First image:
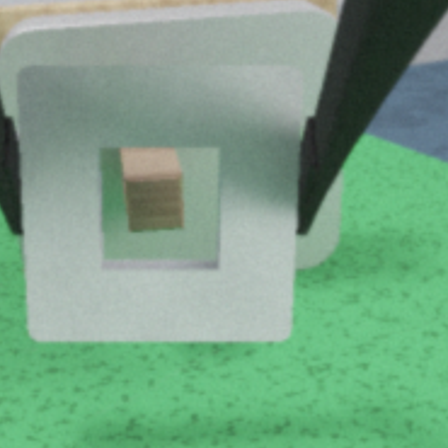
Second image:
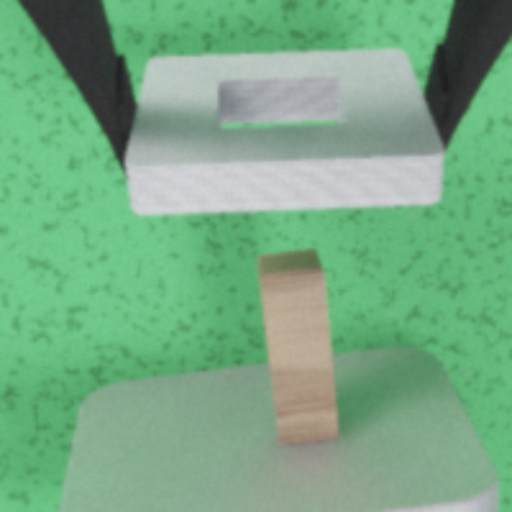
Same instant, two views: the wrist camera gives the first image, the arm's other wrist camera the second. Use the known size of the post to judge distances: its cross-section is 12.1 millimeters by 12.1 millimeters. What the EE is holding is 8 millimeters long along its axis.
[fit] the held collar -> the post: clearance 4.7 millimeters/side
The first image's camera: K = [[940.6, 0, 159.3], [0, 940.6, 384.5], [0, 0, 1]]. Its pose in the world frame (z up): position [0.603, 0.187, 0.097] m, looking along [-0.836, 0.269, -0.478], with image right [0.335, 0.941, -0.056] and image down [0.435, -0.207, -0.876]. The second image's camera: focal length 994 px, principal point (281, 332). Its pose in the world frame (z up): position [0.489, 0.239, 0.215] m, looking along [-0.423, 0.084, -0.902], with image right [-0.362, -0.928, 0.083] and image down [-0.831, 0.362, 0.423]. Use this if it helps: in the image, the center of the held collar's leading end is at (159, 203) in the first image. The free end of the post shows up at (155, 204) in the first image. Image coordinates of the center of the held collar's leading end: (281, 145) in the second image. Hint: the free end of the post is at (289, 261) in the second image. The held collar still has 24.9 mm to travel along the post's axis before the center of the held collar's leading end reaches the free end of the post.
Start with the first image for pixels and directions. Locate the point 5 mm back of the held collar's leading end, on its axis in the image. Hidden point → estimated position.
(159, 207)
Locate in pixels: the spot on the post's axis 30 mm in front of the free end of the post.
(166, 254)
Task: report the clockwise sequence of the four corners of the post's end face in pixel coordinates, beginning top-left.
(128, 182), (179, 178), (181, 226), (132, 230)
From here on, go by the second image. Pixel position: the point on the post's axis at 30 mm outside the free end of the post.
(273, 107)
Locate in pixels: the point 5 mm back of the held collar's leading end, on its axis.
(281, 118)
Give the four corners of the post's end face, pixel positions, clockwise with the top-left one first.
(260, 254), (313, 248), (319, 267), (263, 274)
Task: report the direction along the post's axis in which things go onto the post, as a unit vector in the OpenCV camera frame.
[0.10, 0.90, 0.43]
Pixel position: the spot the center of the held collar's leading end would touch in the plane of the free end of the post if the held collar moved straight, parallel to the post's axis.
(295, 276)
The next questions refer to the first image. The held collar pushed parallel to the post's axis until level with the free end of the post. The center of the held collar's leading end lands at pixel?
(151, 167)
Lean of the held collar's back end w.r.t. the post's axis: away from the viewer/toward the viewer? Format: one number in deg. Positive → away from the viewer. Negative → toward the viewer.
-10
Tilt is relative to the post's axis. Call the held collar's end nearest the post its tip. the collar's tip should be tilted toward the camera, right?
yes
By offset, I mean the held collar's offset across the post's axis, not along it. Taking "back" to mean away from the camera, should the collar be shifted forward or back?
back
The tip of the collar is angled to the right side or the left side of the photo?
It is angled to the right side.
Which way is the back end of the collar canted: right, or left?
It's canted left.
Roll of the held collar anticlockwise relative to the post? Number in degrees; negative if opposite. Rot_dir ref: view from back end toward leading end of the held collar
-4
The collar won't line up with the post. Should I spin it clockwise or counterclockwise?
Spin it 4° counterclockwise.
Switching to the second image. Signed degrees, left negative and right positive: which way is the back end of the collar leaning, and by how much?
+4°
